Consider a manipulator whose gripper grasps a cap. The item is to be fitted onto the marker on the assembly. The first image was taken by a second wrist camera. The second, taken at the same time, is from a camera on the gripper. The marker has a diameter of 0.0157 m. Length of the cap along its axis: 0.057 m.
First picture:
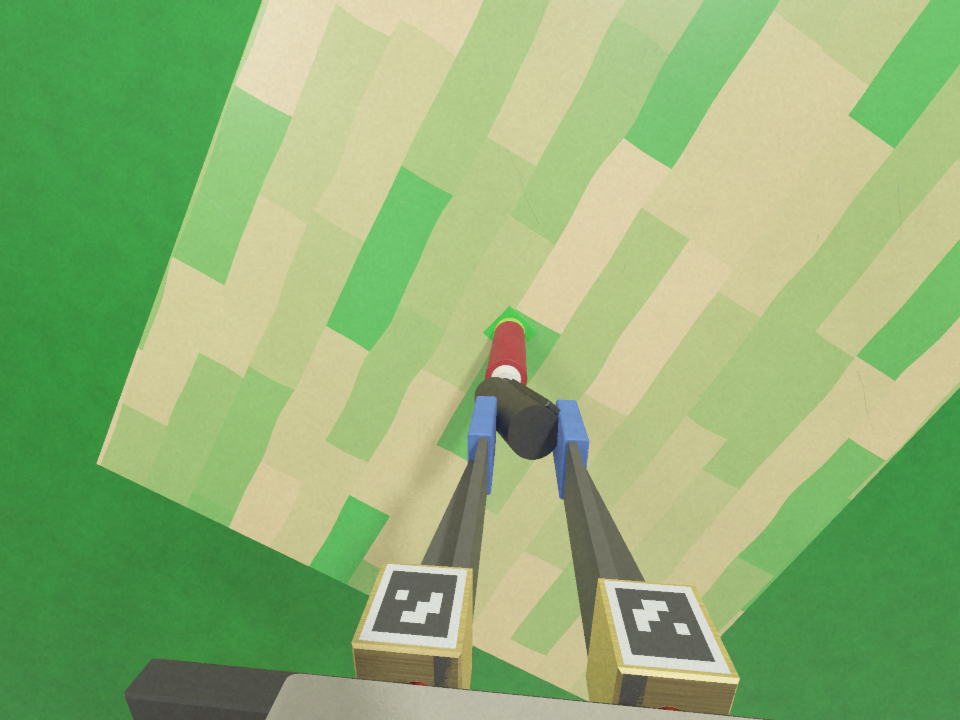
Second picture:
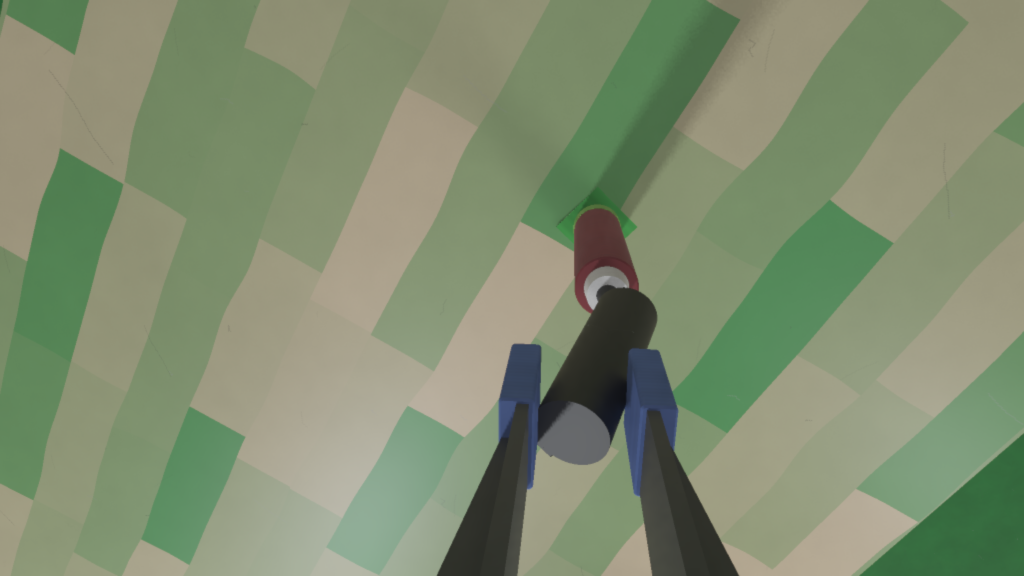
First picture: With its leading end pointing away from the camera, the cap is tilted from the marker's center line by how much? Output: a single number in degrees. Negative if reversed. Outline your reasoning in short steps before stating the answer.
Leading end at (494, 396)
50 mm back along its center line: (527, 426)
If it were straight, that would be at (486, 451)
The difference has a component of 25.5 px toward the camera
At about 2.46 px/mm, that's 25.5 / 2.46 = 10.4 mm
Its back end leans asin(10.4 / 50) = 12° that way, so its leading end points away from the camera
=> +12

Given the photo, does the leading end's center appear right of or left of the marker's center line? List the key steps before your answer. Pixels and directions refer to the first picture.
Leading end at (494, 396), marker at (505, 389)
Gap along the axis ≈ 10.7 mm
Pushed straight on, it lands at (495, 388)
Its miss has a component of 10.1 px left
Scale that way ≈ 2.01 px/mm
Offset = 10.1 / 2.01 = 5.0 mm
=> left

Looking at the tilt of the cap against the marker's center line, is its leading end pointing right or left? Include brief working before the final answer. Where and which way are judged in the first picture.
Leading end at (494, 396)
50 mm back along its center line: (527, 426)
If it were straight, that would be at (486, 451)
The difference has a component of 38.6 px right
At about 2.78 px/mm, that's 38.6 / 2.78 = 13.9 mm
Its back end leans asin(13.9 / 50) = 16° that way, so its leading end points left
=> left

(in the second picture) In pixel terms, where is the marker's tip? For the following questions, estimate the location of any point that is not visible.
(608, 301)

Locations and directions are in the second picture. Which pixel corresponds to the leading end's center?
(626, 314)

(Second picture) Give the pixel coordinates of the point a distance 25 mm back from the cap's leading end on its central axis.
(605, 358)

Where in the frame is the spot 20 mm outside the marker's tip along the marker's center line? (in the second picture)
(612, 323)

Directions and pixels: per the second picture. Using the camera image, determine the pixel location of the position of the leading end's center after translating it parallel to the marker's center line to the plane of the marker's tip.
(624, 302)

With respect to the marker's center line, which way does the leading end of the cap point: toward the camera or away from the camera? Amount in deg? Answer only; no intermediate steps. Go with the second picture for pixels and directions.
7 deg toward

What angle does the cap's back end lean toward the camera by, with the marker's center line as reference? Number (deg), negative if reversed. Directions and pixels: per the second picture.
-7
